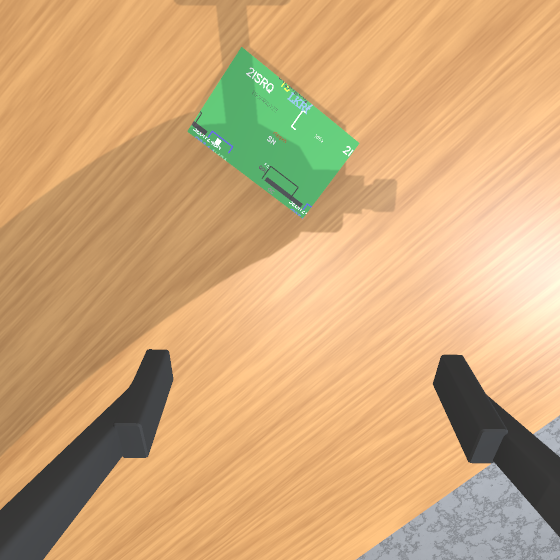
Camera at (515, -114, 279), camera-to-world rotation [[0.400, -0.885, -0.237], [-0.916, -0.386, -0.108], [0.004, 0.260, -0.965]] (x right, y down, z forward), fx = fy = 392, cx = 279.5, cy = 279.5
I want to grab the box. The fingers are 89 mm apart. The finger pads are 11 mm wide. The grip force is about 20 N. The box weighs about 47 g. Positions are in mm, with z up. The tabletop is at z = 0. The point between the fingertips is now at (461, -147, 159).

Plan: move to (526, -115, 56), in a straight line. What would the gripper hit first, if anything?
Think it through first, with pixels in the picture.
Path of the gripper's tip: (304, 367) to (286, 156)
Height above the table: 159 mm to 56 mm
Nothing is in the way.
Answer: Nothing
